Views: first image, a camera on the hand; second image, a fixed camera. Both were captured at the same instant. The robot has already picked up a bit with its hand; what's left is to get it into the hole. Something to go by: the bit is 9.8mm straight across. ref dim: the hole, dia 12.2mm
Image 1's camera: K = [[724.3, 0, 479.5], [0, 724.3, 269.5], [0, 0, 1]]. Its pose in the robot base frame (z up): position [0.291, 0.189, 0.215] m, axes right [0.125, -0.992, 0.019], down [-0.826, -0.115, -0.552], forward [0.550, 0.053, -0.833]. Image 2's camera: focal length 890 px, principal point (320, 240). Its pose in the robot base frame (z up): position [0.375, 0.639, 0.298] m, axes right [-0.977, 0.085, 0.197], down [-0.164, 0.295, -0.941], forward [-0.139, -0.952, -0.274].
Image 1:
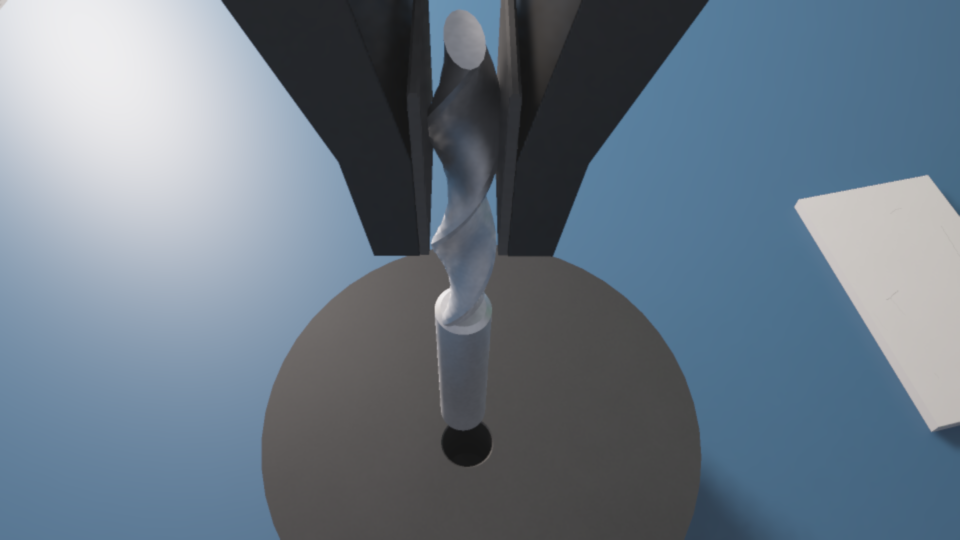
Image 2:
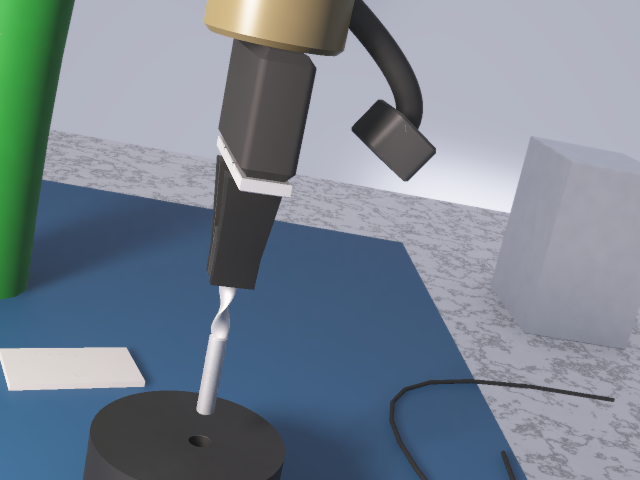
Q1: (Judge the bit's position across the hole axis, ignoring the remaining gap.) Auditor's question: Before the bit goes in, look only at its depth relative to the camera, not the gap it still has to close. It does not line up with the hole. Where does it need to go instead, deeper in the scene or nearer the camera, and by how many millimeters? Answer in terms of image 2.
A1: Deeper in the scene, 1.1 mm

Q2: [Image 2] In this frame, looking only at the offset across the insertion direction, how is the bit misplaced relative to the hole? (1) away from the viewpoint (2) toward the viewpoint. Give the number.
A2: 2

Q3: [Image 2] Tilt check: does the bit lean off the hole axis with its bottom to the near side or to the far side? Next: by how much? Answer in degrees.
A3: 0.1° to the near side
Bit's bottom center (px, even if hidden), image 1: (463, 410)
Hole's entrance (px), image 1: (467, 441)
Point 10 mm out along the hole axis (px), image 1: (467, 426)
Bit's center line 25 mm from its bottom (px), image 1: (463, 360)
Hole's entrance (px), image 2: (199, 440)
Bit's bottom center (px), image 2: (204, 411)
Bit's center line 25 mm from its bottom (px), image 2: (212, 370)
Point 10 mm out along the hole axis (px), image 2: (202, 424)
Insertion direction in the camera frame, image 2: [-0.20, 0.94, 0.27]
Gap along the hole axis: 18.6 mm
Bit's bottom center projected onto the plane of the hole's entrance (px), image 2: (199, 441)
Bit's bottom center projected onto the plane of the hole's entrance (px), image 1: (463, 440)
